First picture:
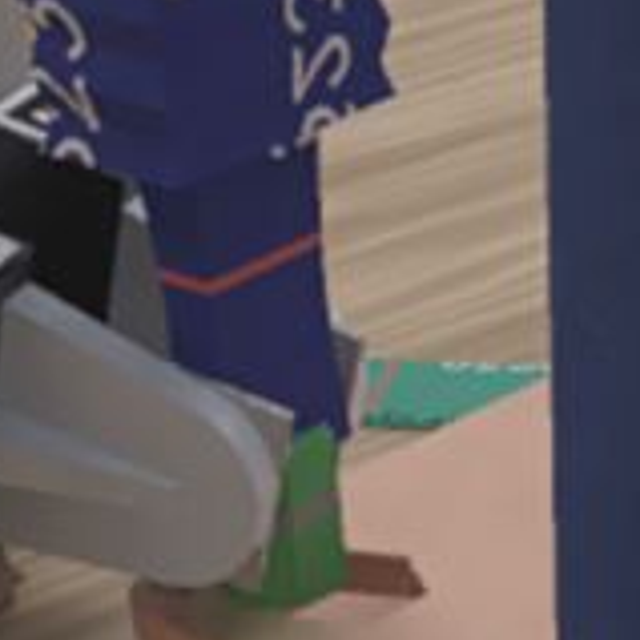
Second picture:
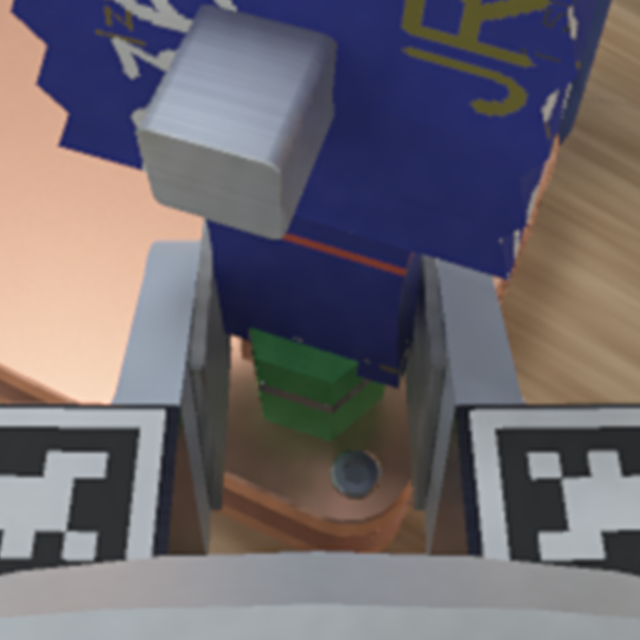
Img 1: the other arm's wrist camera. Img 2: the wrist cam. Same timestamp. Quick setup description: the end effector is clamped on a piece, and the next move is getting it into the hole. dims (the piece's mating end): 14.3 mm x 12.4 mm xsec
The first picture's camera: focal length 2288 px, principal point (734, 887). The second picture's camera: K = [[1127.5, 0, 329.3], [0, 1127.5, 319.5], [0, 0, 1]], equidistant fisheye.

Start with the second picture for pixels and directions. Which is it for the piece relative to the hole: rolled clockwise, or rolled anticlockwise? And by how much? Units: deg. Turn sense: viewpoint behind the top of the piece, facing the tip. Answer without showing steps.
6° anticlockwise
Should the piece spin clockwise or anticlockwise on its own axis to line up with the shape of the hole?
clockwise
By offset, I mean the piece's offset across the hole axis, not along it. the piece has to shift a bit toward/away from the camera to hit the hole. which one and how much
away, 7.3 mm
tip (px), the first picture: (281, 579)
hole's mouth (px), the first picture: (350, 585)
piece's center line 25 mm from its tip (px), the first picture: (254, 357)
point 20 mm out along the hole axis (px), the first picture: (332, 410)
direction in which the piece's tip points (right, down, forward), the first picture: [-0.01, 0.79, 0.61]
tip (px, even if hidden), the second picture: (317, 379)
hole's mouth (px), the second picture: (308, 315)
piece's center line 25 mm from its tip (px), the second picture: (317, 269)
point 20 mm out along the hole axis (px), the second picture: (307, 222)
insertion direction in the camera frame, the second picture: [-0.01, 0.41, 0.91]
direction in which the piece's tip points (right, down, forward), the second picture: [-0.01, 0.41, 0.91]
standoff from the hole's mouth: 0.2 mm
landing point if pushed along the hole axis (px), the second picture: (317, 379)
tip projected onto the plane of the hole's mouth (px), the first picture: (282, 580)
